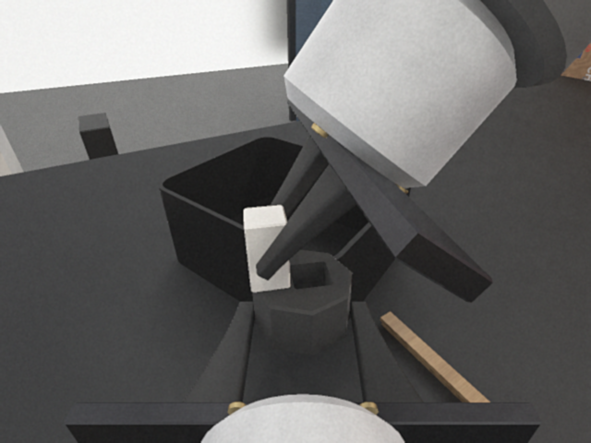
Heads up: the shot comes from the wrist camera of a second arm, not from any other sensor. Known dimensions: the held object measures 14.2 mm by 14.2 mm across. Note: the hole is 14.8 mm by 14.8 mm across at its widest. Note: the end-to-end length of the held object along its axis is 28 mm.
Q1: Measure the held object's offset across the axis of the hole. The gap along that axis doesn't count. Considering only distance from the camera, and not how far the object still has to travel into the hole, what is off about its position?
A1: It is too close to the camera
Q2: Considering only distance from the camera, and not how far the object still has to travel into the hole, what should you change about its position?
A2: Move it farther from the camera
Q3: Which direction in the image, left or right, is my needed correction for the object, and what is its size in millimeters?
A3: Right, 15.8 mm
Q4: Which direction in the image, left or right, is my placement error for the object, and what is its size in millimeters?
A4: Left, 15.8 mm
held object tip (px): (269, 278)
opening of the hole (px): (310, 274)
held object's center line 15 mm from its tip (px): (267, 245)
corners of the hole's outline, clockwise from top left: (289, 265), (324, 261), (333, 284), (294, 289)
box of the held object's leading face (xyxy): [251, 266, 288, 292]
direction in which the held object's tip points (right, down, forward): [0.02, 0.88, 0.47]
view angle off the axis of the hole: 51 degrees
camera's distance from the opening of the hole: 13.6 cm
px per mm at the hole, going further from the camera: 1.6
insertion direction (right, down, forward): [0.01, 0.88, 0.47]
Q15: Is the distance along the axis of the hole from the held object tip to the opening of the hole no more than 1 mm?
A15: yes
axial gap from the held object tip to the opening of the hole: 0.2 mm
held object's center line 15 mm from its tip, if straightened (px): (267, 245)
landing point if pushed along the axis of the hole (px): (269, 279)
